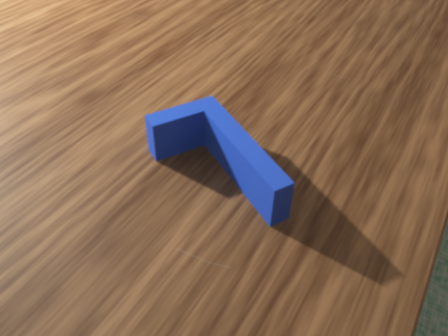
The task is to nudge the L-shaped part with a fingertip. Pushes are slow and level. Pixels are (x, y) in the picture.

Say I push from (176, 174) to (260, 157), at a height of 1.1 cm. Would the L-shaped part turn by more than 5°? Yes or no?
Yes

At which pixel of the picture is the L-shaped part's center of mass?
(220, 148)

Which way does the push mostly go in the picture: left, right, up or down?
right
